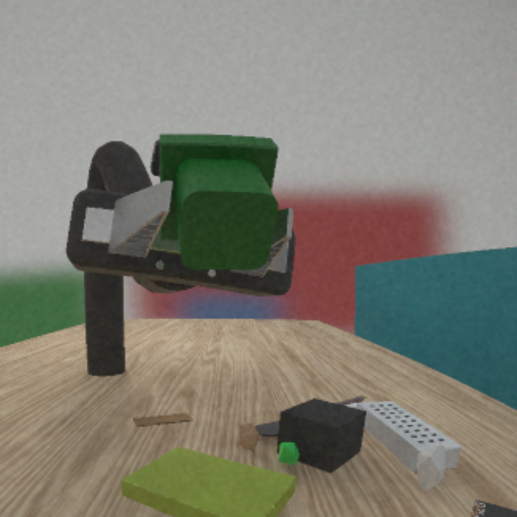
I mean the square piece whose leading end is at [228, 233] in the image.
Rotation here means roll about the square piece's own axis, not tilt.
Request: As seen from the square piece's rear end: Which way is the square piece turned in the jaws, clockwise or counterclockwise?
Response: Clockwise
